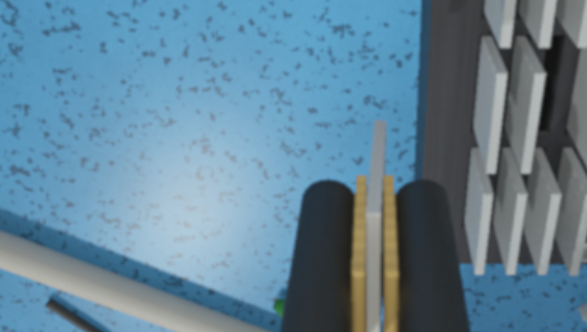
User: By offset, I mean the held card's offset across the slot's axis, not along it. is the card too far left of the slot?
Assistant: yes
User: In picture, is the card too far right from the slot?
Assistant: No
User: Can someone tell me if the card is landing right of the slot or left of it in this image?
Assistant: It's landing left of it.
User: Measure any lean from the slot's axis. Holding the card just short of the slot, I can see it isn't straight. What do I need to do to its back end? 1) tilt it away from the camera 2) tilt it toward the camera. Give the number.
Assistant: 1
